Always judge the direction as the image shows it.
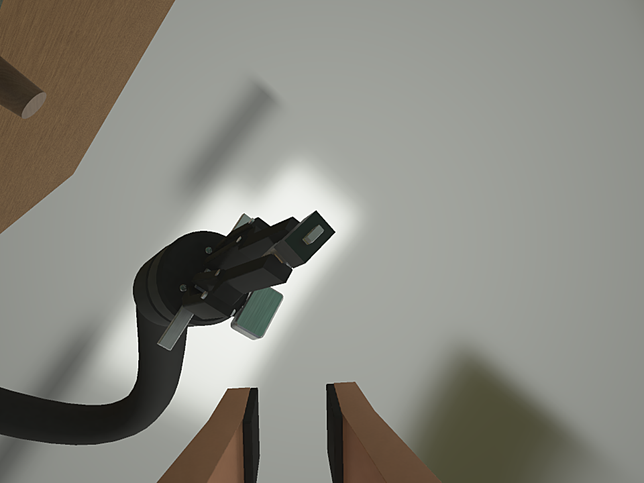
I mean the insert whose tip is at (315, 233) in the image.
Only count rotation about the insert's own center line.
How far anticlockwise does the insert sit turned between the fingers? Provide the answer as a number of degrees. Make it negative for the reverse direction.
-14.8
